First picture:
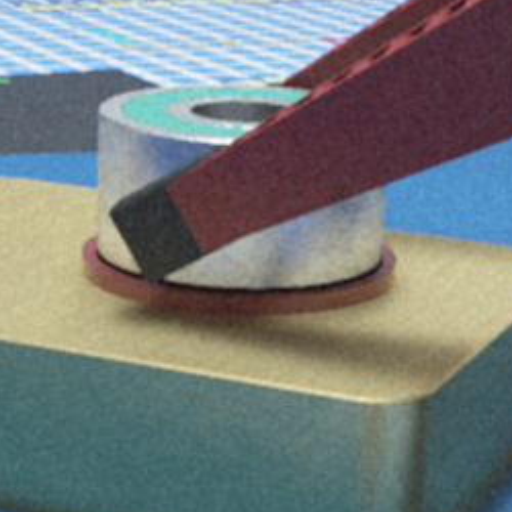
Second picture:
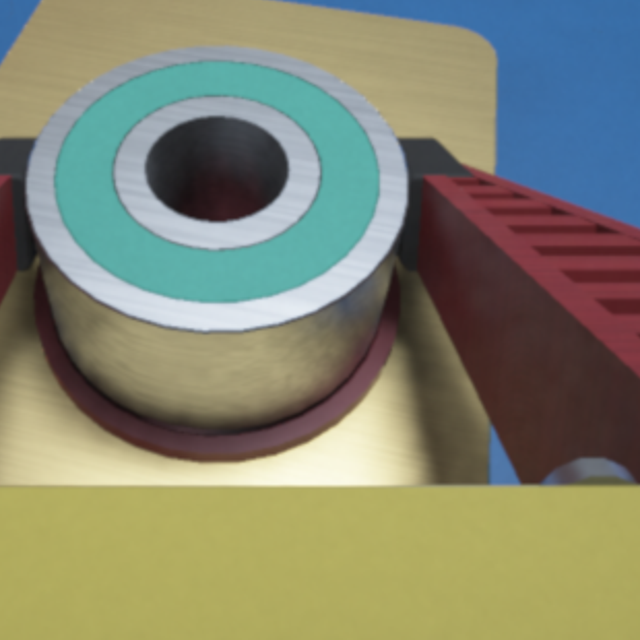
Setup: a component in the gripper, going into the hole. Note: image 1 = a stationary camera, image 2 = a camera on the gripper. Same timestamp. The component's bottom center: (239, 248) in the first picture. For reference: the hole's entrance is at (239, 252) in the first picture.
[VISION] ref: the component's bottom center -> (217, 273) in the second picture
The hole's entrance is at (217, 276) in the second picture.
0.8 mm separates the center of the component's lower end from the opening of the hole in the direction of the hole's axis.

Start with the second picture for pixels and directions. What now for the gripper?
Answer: It's lined up and straight, so slide it straight in.
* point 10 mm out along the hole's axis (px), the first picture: (241, 192)
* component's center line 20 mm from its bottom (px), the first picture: (243, 125)
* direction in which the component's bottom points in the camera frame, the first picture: [-0.03, 0.94, 0.34]
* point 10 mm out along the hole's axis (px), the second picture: (217, 232)
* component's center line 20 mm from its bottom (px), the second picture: (217, 178)
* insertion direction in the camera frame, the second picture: [0.00, 0.68, 0.73]
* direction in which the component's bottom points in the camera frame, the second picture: [0.00, 0.68, 0.73]
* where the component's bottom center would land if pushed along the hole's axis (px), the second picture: (217, 276)
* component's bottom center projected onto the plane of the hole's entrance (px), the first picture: (239, 252)
